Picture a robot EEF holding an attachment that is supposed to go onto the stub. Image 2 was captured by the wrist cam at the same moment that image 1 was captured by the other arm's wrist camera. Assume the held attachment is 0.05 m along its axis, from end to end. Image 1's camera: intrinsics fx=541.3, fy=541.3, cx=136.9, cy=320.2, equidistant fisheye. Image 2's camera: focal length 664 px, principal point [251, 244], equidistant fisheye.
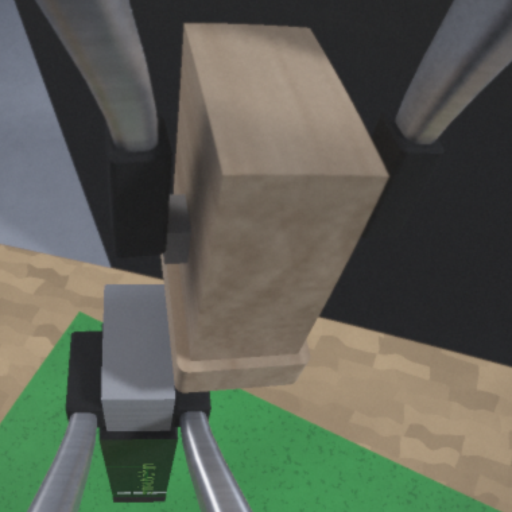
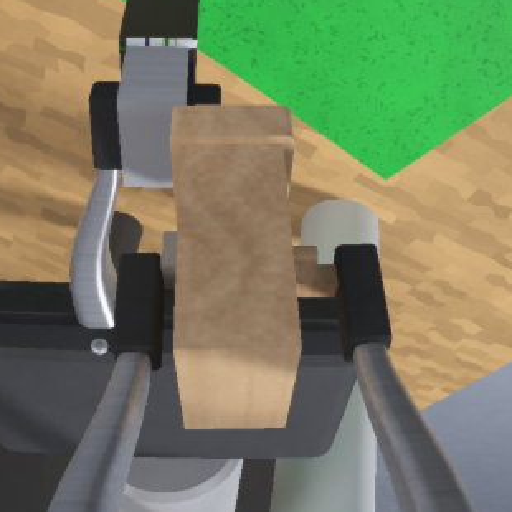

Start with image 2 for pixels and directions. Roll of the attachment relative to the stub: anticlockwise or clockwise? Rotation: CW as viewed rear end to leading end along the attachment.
anticlockwise
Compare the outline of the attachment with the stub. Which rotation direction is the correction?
Clockwise
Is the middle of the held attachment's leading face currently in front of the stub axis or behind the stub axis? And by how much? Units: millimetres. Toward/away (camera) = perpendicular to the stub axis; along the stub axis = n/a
in front, 2.5 mm
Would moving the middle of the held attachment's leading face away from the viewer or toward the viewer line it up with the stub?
away
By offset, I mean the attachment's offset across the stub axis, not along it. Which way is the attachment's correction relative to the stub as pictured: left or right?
Left
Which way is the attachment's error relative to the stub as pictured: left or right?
Right
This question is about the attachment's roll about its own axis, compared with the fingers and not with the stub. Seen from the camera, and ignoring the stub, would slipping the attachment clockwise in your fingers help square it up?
No
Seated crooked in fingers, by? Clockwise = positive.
+3°
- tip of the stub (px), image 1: [137, 338]
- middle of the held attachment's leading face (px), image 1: [225, 305]
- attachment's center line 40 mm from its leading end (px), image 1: [263, 144]
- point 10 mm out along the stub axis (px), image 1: [137, 312]
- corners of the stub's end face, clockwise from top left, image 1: [104, 284], [169, 284], [175, 398], [101, 399]
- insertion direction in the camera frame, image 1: [0.01, 0.50, 0.87]
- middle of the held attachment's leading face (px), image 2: [230, 168]
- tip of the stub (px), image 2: [152, 146]
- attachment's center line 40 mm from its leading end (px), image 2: [234, 342]
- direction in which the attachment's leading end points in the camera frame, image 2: [-0.03, -0.79, 0.61]
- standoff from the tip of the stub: 8.1 mm
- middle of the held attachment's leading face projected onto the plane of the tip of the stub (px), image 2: [230, 140]
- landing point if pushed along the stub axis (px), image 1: [219, 326]
